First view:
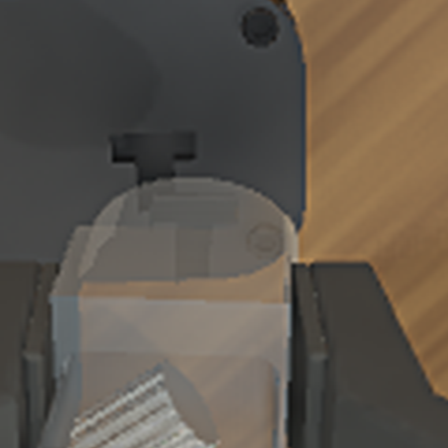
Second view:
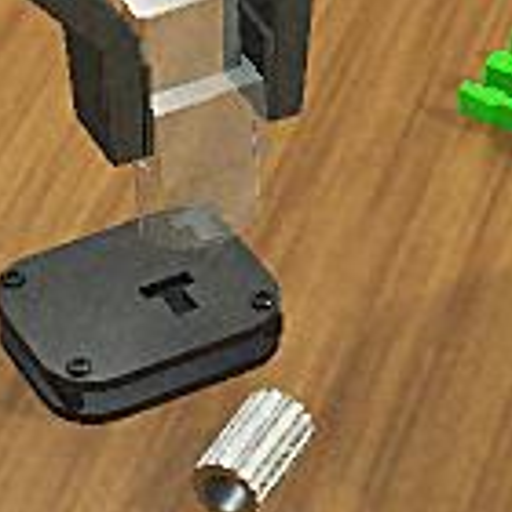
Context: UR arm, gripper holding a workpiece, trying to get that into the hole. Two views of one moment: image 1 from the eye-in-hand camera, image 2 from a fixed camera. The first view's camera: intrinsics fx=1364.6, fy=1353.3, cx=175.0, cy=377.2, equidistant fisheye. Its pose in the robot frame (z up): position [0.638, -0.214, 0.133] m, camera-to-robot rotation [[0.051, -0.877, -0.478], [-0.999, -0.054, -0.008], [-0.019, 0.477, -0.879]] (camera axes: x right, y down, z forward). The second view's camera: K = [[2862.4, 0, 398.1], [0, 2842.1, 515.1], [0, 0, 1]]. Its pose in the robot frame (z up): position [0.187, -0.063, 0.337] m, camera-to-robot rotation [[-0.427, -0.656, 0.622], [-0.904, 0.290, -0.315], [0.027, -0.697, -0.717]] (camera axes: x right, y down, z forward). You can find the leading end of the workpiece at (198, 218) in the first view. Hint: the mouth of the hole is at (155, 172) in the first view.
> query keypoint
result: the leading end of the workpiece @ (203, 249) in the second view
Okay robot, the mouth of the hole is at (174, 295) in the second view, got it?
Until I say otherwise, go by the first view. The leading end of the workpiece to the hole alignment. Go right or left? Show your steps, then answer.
Tip at (198, 218), hole at (155, 172)
Gap along the axis ≈ 11.0 mm
Pushed straight in, it lands at (198, 186)
Its miss has a component of 44.4 px right
Scale that way ≈ 7.83 px/mm
Offset = 44.4 / 7.83 = 5.7 mm
Answer: left
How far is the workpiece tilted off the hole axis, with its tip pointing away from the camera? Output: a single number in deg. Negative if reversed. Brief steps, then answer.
Tip at (198, 218)
50 mm back along its center line: (165, 427)
If it were straight, that would be at (196, 428)
The difference has a component of 1.7 px away from the camera
At about 9.7 px/mm, that's 1.7 / 9.7 = 0.2 mm
Its back end leans asin(0.2 / 50) = 0° that way
Answer: 0
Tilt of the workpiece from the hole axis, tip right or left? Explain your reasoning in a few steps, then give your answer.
Tip at (198, 218)
50 mm back along its center line: (165, 427)
If it were straight, that would be at (196, 428)
The difference has a component of 30.9 px left
At about 11.37 px/mm, that's 30.9 / 11.37 = 2.7 mm
Its back end leans asin(2.7 / 50) = 3° that way, so its tip points right
Answer: right
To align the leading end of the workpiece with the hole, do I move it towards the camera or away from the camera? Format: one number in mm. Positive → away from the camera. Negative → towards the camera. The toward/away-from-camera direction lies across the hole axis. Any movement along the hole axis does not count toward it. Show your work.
The first view: tip at (198, 218), hole at (155, 172)
The second view: tip at (203, 249), hole at (174, 295)
Let g be the gap along the axis, d the offset away from the first view's camera, and s the offset to the right in the first view
s ≈ 5.7 mm
In the first view it looks 5.0 mm out along the axis: 0.34 g + 0.94 d - 0.04 s = 5.0
In the second view it looks 8.6 mm out along the axis: 0.75 g - 0.62 d + 0.24 s = 8.6
Solving: g = 11.0 mm, d = 1.6 mm
Answer: -1.6
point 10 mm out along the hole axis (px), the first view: (152, 200)
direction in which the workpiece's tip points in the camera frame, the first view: [0.07, -0.48, 0.88]
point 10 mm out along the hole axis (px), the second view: (173, 256)
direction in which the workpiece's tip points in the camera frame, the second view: [0.02, 0.68, 0.74]
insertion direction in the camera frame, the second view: [-0.03, 0.70, 0.72]
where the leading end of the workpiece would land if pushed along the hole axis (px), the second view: (205, 292)
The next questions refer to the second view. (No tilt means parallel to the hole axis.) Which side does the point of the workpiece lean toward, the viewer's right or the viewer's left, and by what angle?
The viewer's right, 3°
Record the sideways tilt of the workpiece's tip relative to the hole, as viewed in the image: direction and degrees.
Right, 3°
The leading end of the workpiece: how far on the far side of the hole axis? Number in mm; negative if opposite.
0.6
